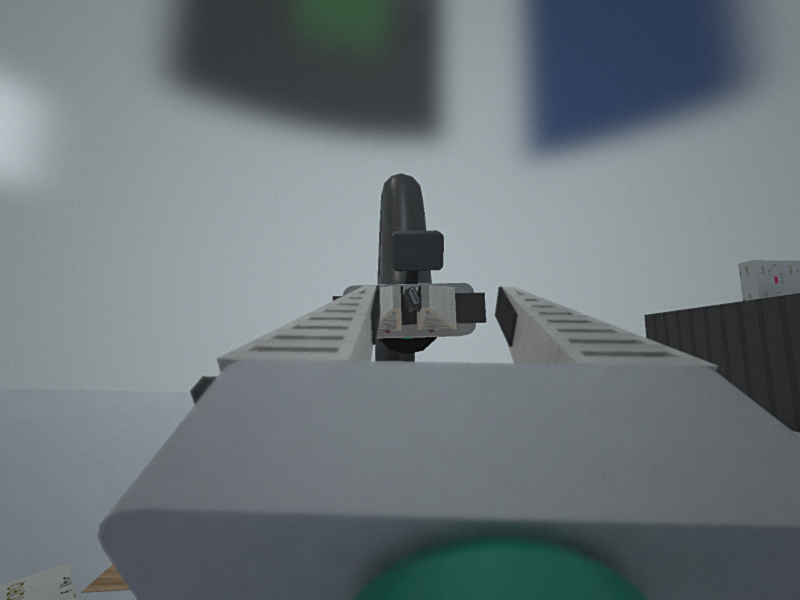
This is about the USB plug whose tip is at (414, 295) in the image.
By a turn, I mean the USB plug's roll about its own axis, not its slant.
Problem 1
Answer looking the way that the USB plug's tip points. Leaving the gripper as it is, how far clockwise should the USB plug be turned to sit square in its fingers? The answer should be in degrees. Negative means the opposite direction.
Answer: -23
